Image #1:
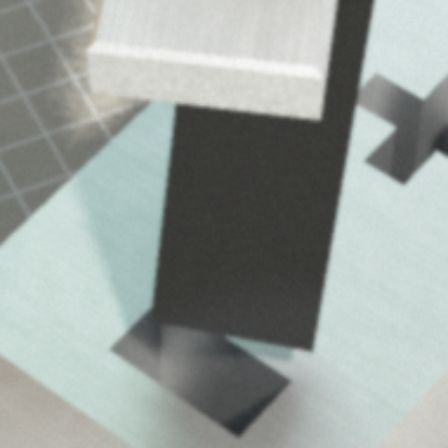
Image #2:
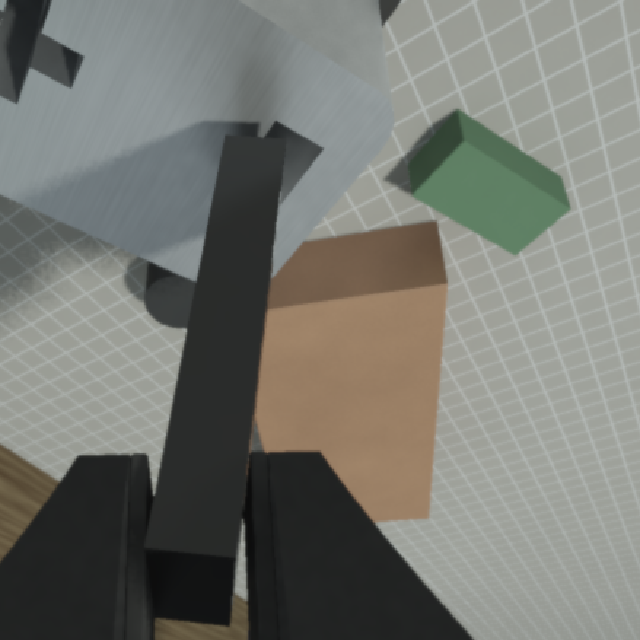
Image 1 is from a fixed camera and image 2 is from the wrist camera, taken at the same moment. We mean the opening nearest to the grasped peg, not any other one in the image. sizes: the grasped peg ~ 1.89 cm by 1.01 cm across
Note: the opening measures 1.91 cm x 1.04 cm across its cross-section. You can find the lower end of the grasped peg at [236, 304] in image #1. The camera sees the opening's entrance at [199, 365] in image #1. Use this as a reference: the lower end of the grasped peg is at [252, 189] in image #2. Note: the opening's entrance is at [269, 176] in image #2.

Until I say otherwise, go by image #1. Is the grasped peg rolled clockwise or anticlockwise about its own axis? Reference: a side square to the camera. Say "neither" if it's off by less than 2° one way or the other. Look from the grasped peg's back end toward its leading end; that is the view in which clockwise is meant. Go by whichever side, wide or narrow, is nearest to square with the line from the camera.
neither
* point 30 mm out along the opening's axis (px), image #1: [206, 206]
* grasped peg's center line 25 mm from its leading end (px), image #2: [237, 286]
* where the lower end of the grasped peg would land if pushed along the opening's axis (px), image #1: [234, 346]
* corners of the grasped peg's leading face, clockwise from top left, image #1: [162, 257], [322, 287], [313, 352], [149, 321]
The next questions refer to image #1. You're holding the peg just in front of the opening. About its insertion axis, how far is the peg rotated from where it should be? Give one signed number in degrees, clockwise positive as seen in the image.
-29°
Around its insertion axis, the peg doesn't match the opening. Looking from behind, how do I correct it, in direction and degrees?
Clockwise by 29°
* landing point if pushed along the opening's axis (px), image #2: [252, 158]
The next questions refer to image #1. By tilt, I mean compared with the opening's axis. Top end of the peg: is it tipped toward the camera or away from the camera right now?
away
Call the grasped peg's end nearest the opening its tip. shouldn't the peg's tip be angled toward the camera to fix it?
no
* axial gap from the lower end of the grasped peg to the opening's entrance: 8.4 mm
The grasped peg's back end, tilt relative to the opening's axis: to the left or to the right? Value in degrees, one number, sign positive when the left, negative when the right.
-3
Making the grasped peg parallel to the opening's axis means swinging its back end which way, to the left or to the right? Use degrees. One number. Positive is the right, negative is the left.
-3
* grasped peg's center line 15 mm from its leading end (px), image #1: [249, 216]
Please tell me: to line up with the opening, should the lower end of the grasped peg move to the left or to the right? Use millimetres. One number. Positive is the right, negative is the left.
-3.9
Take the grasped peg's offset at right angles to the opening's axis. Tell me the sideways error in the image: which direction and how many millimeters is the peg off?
Right, 3.9 mm
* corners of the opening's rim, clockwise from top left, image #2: [275, 120], [324, 148], [264, 225], [219, 203]
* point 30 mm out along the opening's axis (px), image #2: [270, 295]
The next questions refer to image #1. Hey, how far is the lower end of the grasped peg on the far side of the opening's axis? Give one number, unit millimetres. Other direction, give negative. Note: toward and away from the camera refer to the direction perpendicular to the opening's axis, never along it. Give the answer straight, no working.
3.0
